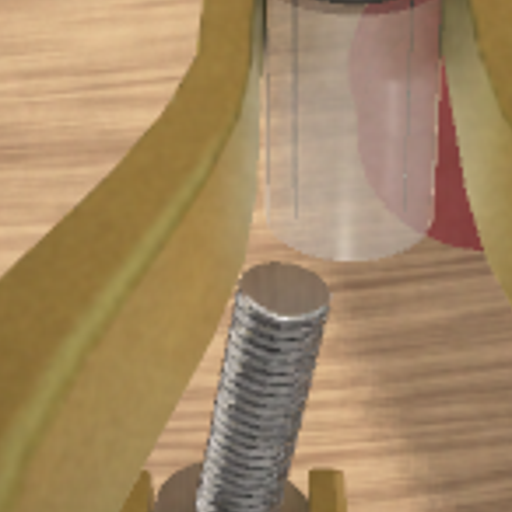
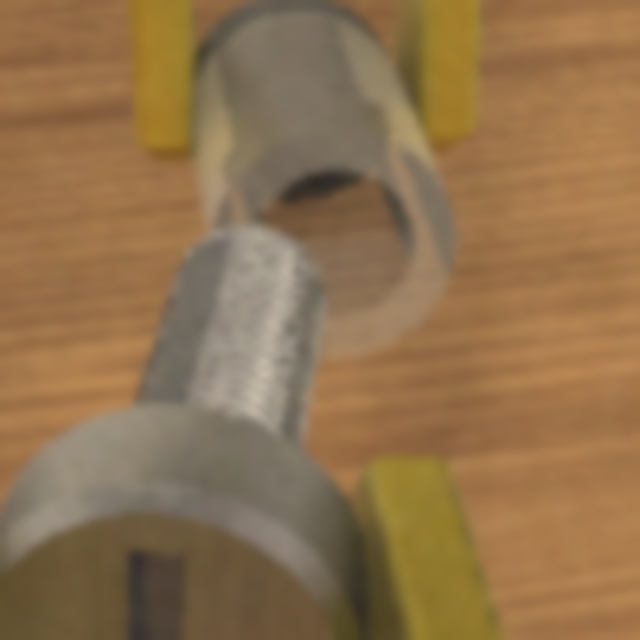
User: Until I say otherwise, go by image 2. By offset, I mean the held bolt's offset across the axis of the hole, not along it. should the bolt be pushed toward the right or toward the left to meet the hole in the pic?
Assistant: toward the right
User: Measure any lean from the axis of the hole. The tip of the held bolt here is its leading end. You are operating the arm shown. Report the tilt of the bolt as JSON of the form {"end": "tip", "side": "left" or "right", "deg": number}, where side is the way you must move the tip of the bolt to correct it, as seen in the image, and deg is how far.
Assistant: {"end": "tip", "side": "left", "deg": 9}
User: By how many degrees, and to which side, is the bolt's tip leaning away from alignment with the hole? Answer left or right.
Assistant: 9 degrees, right
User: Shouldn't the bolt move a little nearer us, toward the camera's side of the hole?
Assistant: No
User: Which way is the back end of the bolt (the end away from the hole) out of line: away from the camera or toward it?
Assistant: Toward it
